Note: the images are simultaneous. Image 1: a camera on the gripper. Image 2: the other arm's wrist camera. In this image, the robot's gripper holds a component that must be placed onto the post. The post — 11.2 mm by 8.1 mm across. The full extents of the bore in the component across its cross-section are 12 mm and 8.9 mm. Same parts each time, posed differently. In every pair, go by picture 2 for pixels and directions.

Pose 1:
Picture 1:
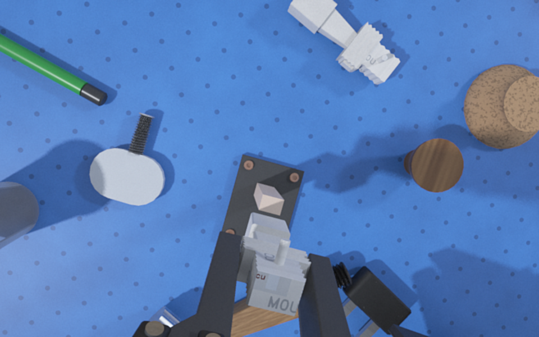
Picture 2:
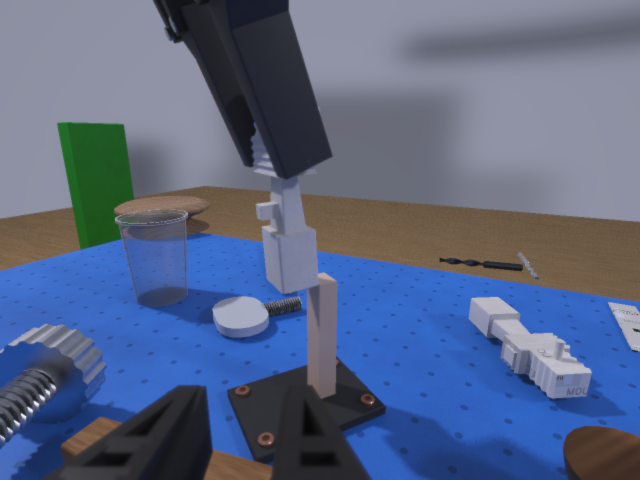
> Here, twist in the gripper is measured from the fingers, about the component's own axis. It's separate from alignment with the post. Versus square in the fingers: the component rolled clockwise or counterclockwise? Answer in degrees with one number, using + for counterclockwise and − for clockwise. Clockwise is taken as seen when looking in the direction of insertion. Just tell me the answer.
0

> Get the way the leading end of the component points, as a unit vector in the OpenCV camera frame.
[0.05, 0.96, 0.29]

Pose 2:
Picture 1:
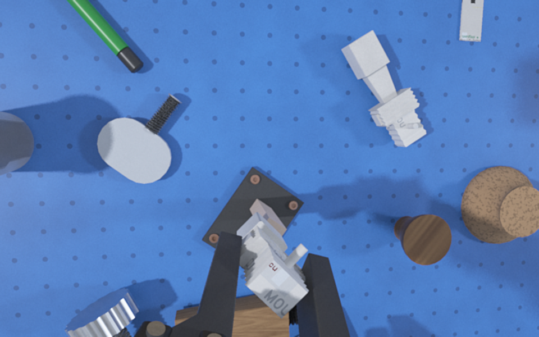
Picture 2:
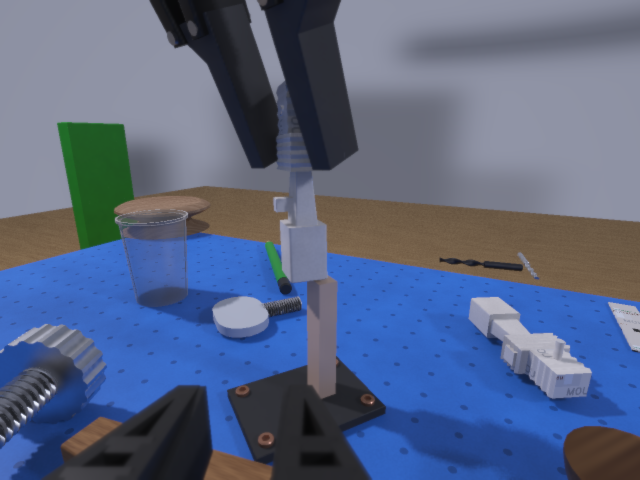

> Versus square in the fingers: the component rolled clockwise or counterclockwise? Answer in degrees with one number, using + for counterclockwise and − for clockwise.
-30

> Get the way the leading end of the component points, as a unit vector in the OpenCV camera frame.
[0.02, 0.97, 0.24]

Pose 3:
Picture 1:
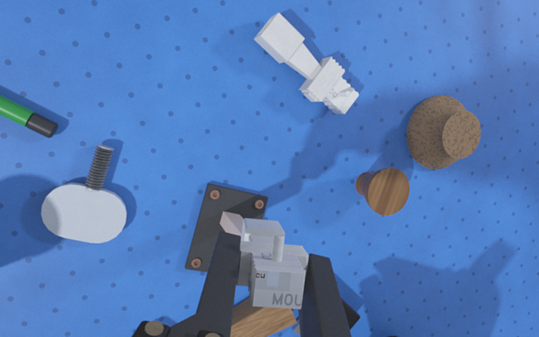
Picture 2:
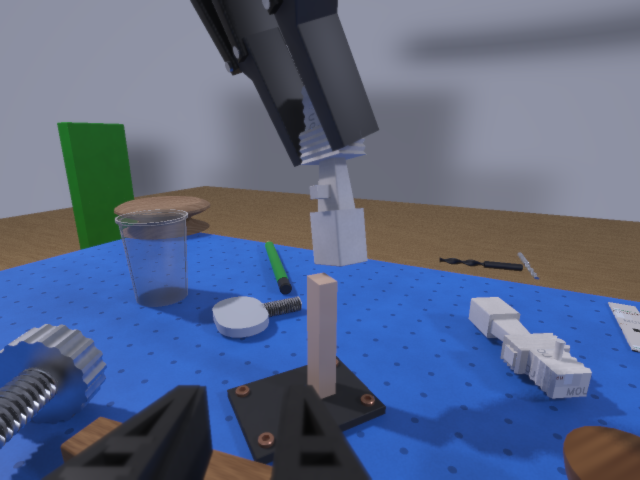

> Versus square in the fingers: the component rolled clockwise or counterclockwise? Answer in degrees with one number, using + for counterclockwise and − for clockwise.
9

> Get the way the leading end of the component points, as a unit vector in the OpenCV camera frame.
[0.08, 0.99, 0.07]

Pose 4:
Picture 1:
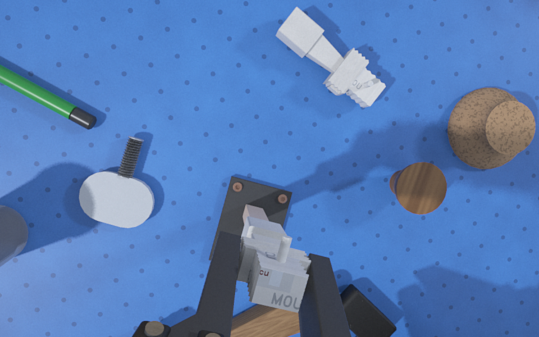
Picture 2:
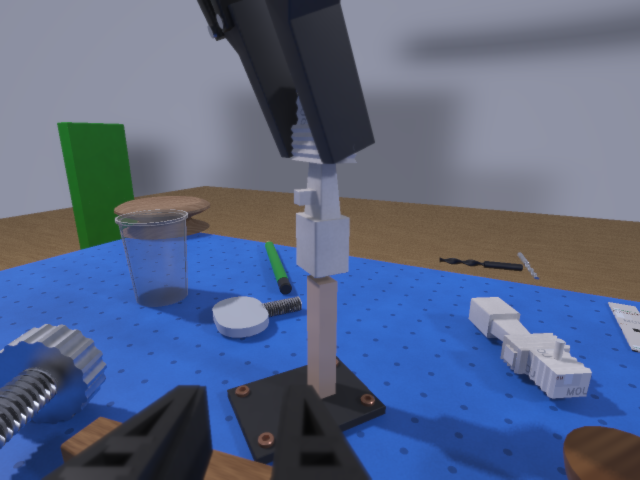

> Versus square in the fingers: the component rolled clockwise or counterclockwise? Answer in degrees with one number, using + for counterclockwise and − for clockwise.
0

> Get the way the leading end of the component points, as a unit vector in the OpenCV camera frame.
[0.00, 0.96, 0.27]

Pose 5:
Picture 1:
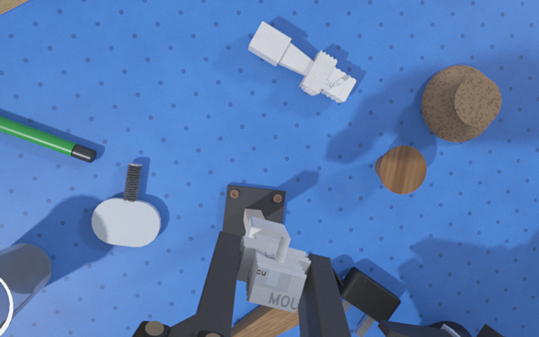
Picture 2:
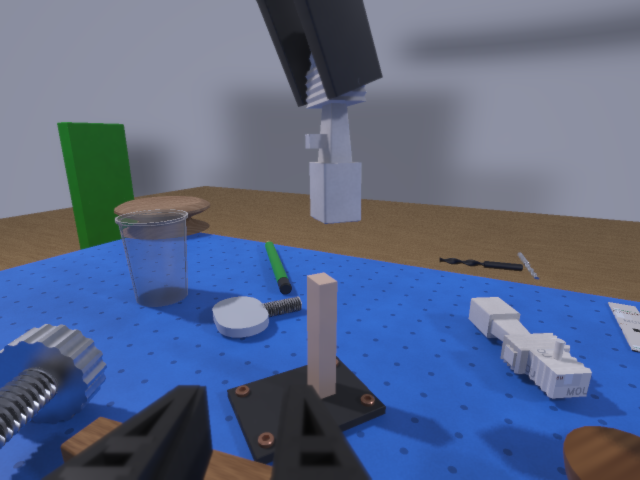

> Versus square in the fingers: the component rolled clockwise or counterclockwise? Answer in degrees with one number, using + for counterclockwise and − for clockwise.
0

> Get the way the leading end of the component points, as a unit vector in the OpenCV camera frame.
[0.01, 0.97, 0.24]
